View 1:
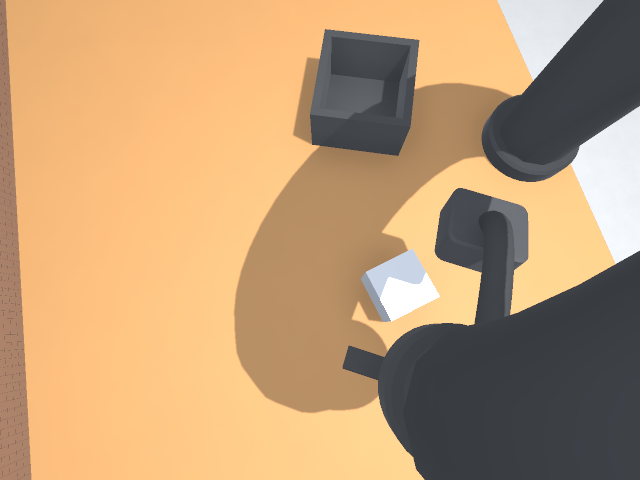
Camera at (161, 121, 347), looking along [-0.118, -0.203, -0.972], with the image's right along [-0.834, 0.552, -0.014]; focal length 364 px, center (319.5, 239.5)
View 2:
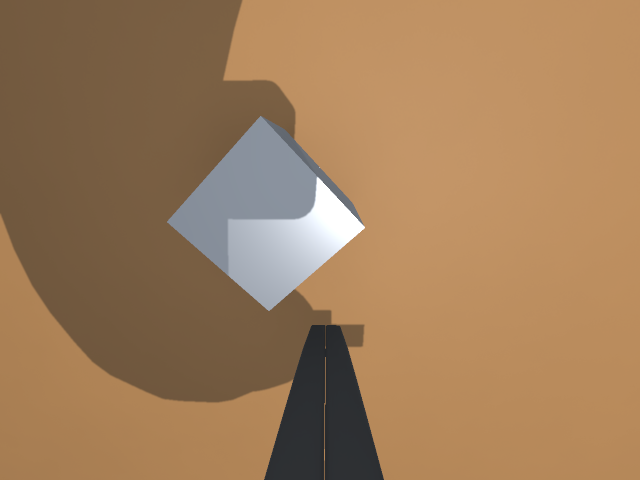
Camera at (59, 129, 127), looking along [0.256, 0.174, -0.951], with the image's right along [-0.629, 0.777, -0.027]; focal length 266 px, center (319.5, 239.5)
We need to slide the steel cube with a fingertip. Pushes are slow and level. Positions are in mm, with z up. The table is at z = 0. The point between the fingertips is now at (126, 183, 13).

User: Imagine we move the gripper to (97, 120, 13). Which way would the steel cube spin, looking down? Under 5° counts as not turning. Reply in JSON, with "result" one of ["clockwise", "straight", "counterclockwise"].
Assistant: {"result": "clockwise"}

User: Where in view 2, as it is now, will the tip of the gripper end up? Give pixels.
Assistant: (256, 211)

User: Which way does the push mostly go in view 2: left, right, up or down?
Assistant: up

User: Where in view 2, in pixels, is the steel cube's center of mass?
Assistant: (277, 210)
